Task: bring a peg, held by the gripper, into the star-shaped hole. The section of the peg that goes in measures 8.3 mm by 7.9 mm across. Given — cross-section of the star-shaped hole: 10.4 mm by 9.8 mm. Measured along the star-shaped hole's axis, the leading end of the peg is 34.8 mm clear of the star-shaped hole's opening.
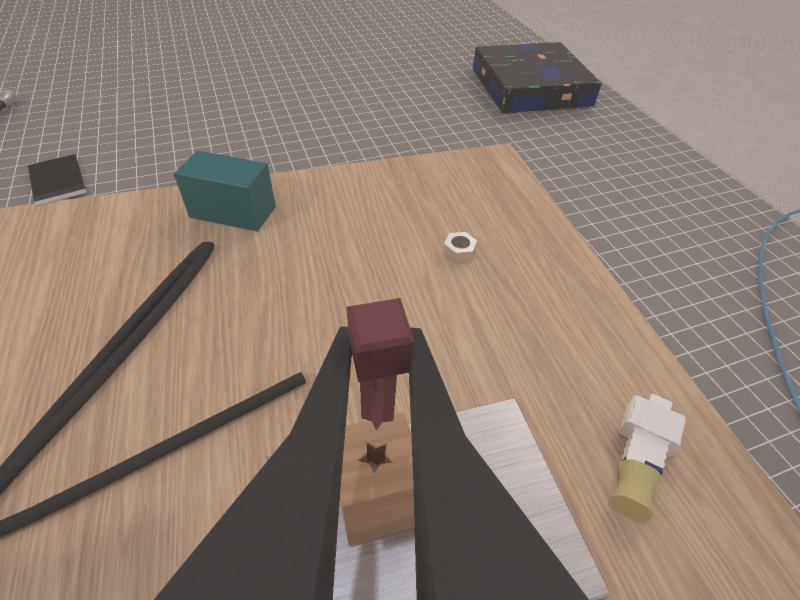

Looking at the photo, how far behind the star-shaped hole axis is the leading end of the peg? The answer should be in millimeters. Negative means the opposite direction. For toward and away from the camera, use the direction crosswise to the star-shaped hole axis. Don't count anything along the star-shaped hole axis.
-5.3
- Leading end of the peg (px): (377, 415)
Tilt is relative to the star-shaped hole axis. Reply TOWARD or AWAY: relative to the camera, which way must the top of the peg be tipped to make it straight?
AWAY
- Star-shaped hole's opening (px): (375, 456)
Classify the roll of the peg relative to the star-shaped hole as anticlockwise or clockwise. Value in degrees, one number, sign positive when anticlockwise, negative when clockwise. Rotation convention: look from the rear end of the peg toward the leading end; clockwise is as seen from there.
-2
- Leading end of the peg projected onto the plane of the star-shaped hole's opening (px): (378, 472)
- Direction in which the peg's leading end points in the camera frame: [-0.04, 0.61, 0.79]
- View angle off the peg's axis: 25 deg
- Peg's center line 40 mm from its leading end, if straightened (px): (376, 314)
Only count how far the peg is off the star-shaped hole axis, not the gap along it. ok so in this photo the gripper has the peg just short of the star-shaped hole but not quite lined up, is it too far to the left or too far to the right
too far to the right
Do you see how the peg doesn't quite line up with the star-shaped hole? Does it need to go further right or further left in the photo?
It needs to go further left.
